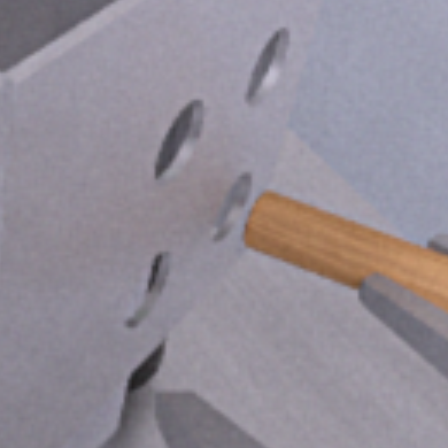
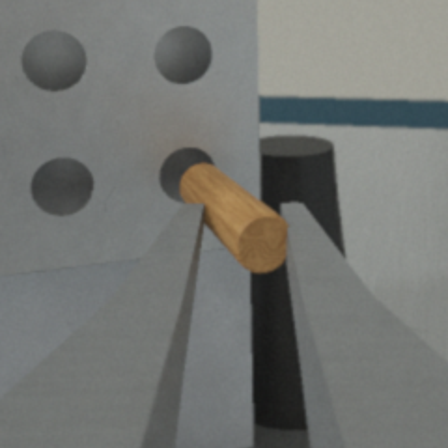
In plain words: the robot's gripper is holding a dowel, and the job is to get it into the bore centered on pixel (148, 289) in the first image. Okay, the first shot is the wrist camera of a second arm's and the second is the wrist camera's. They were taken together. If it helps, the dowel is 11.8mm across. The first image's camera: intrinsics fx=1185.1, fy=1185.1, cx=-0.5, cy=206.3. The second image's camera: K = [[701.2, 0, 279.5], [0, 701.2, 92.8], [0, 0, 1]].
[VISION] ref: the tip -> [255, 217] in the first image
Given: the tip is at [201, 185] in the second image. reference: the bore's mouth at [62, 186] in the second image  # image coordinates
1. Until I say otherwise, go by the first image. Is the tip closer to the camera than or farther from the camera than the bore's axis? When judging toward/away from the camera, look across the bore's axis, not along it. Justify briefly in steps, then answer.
The first image: tip at [255, 217], bore at [148, 289]
The second image: tip at [201, 185], bore at [62, 186]
Let g be the gap along the axis, d the offset away from the first image's camera, and s the offset downward in the first image
s ≈ -20.5 mm
In the first image it looks 11.5 mm out along the axis: 0.96 g + 0.3 d + 0.02 s = 11.5
In the second image it looks 34.0 mm across the axis (right is positive): 0.8 d - 0.6 s = 34.0
Solving: g = 3.9 mm, d = 27.1 mm
=> farther
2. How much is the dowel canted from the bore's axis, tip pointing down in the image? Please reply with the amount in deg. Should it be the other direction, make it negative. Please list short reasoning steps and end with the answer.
Tip at [255, 217]
30 mm back along its center line: [408, 276]
If it were straight, that would be at [402, 287]
The difference has a component of 13.1 px up in the image
At about 5.54 px/mm, that's 13.1 / 5.54 = 2.4 mm
Its rear end leans asin(2.4 / 30) = 5° that way, so its tip points down in the image
=> 5
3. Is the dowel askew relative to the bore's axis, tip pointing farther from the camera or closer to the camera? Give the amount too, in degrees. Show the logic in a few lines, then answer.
If it were straight, the dowel would be seen about 76° from end-on
It's seen about 76° from end-on
Its rear end leans 76 - 76 = 0°
=> 0 deg
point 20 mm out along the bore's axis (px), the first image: [251, 344]
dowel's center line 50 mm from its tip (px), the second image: [264, 243]
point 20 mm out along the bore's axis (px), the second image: [62, 212]
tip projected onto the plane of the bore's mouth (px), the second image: [199, 181]
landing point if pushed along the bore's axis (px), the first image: [236, 208]
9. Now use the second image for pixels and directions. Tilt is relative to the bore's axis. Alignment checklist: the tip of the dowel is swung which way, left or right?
left
